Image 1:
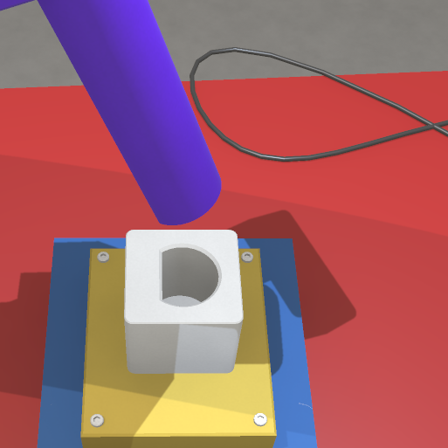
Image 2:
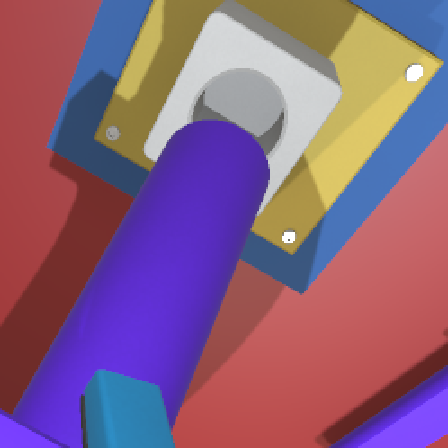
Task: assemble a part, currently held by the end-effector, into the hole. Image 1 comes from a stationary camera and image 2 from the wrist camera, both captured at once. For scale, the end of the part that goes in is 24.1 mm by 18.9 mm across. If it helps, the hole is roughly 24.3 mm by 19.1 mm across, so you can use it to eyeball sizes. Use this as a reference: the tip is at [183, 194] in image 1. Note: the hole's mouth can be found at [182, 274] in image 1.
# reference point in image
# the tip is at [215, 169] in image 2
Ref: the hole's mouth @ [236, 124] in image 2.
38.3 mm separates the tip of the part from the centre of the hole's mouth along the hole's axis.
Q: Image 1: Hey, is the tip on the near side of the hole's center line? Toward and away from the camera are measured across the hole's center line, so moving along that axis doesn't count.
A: no
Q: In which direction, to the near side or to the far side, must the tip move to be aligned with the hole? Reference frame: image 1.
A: near side
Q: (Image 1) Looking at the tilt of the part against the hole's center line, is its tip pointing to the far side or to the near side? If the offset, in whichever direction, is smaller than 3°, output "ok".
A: ok
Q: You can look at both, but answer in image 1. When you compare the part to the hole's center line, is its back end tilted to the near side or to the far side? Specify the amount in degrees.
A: 1° to the near side
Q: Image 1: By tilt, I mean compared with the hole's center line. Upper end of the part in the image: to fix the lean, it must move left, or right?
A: right
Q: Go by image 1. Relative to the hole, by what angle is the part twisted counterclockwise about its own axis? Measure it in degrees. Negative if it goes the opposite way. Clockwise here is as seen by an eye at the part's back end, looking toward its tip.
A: -1
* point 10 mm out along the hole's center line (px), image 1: [183, 256]
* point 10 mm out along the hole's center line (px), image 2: [233, 133]
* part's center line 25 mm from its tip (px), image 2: [179, 244]
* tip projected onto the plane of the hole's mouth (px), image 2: [229, 125]
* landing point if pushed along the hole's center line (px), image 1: [179, 271]
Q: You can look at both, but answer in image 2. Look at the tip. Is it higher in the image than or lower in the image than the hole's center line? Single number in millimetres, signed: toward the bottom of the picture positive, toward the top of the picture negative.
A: +0.4
